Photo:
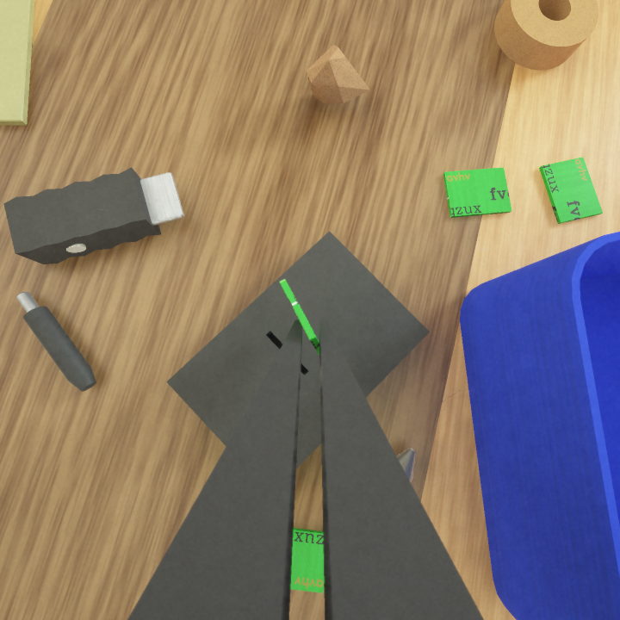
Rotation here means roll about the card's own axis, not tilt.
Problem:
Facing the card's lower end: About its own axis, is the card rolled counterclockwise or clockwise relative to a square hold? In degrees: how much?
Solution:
27 degrees clockwise
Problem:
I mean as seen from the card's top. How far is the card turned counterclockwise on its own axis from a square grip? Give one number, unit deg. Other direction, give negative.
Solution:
27
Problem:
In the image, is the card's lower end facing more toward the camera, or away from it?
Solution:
away
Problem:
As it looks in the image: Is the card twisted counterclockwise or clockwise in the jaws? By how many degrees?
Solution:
27 degrees counterclockwise
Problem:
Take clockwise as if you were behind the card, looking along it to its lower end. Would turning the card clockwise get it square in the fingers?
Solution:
yes
